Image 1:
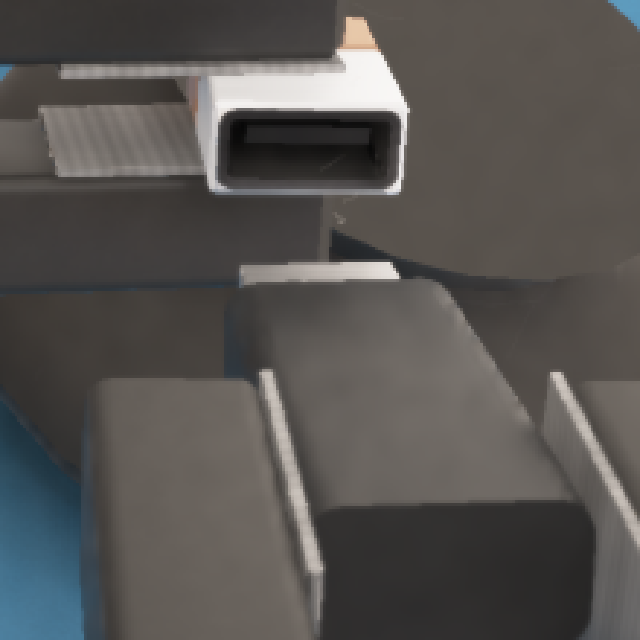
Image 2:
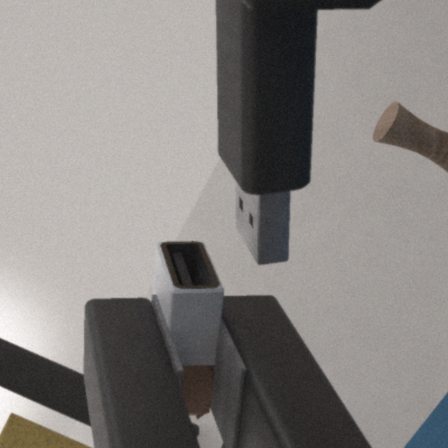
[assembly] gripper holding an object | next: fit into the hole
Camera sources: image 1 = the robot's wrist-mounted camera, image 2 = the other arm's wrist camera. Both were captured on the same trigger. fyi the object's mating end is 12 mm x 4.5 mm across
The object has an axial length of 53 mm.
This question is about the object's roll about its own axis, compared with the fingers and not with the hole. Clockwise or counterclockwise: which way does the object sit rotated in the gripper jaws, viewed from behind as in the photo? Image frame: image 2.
Counterclockwise

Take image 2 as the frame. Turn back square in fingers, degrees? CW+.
+1.9°

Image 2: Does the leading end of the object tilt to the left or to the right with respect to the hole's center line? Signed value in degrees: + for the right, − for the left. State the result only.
6.3

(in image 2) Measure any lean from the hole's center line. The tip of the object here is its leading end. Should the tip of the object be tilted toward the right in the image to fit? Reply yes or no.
no

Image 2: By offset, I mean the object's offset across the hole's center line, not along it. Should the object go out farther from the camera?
No

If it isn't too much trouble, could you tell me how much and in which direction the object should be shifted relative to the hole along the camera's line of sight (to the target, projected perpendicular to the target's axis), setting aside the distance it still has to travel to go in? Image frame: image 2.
3.6 mm toward the camera

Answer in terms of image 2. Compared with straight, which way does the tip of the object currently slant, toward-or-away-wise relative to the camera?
Away from the camera

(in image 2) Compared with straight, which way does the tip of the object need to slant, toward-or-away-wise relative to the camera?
Toward the camera

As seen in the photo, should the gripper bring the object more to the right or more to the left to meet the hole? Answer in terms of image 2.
It should bring it more to the left.

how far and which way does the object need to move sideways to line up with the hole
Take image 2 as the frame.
10.1 mm left

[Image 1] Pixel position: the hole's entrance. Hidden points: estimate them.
(308, 149)

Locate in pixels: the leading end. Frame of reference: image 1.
(313, 289)

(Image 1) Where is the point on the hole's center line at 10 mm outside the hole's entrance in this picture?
(326, 197)

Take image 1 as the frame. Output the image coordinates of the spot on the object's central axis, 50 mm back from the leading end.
(436, 555)

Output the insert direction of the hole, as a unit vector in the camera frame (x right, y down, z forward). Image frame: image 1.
[-0.04, -0.42, 0.91]

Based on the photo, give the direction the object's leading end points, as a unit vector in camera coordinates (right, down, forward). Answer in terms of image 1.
[-0.04, -0.32, 0.95]

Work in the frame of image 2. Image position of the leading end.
(261, 244)

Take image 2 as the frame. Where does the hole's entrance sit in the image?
(188, 264)

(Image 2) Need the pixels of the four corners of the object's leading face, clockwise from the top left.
(235, 228), (264, 224), (289, 262), (257, 266)

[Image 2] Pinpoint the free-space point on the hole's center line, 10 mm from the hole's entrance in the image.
(194, 202)

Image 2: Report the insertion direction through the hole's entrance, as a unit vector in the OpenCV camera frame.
[0.00, 0.87, 0.50]

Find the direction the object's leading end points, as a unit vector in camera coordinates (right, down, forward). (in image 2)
[0.12, 0.86, 0.49]

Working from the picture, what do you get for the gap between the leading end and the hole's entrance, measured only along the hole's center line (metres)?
0.0026 m

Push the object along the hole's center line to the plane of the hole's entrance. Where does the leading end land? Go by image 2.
(259, 260)

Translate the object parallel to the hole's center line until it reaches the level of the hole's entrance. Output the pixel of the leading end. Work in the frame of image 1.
(309, 276)

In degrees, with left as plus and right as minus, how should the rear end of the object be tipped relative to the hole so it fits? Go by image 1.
+2.5°

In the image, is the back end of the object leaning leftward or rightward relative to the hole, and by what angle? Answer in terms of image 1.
Rightward, 2.5°
